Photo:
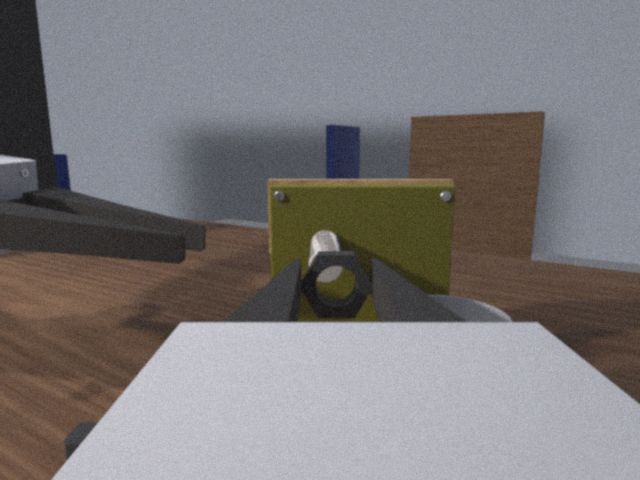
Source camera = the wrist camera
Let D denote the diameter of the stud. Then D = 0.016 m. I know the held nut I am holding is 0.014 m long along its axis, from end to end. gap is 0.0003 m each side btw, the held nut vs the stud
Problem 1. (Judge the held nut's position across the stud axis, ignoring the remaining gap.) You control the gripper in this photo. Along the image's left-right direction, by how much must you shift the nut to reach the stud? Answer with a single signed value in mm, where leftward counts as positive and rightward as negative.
+3.9 mm
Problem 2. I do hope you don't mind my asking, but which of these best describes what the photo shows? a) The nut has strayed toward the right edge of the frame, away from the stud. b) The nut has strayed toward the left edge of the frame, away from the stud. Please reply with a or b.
a
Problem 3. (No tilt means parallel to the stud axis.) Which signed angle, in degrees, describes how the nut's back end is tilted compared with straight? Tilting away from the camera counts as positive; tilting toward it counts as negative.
-6.0°
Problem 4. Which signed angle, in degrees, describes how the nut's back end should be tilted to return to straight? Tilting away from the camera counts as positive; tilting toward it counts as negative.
+6.0°
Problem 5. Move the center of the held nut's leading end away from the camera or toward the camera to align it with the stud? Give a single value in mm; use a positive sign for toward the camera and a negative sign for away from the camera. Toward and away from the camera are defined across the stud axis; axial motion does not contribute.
3.3
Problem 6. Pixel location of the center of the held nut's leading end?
[335, 280]
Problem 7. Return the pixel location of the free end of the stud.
[325, 266]
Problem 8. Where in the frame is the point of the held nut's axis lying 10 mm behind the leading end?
[336, 285]
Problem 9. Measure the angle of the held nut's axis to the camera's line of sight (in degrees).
10.5°
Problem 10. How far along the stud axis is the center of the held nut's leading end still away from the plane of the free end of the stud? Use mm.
Hard to tell when looking along the axis: probably 0 to 21 mm. A look from the side would help.
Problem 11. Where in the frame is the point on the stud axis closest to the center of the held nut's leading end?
[326, 273]
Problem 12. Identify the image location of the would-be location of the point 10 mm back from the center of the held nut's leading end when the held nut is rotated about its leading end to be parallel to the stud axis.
[336, 287]
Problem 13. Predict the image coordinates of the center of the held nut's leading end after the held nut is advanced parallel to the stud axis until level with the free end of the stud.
[335, 273]
